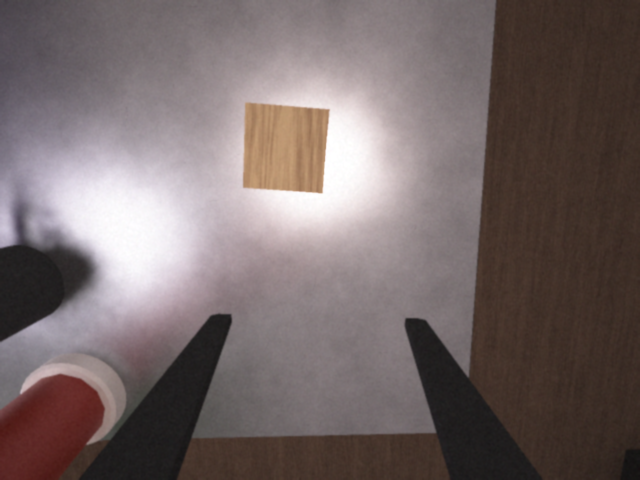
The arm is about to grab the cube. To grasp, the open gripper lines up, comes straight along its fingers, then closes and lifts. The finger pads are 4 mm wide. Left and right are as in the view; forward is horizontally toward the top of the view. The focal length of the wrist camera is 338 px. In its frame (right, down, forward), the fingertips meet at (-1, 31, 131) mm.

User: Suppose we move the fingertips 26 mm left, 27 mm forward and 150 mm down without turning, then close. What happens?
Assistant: The fingers miss it, and close on air.

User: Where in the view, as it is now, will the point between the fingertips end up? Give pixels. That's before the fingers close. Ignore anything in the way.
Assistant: (287, 204)
